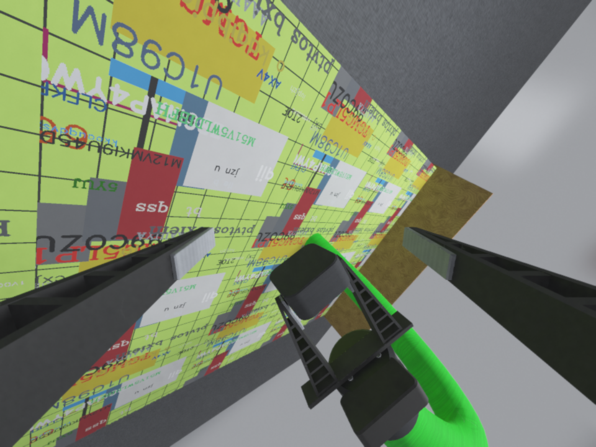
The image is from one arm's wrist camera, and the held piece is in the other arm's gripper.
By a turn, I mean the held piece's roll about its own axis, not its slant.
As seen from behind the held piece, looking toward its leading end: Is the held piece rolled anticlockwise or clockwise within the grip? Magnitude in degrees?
Clockwise, 7°

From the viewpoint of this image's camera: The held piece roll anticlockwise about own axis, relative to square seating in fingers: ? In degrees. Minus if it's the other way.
7

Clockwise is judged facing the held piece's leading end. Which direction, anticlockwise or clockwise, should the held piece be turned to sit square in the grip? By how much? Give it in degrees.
Clockwise, 7°
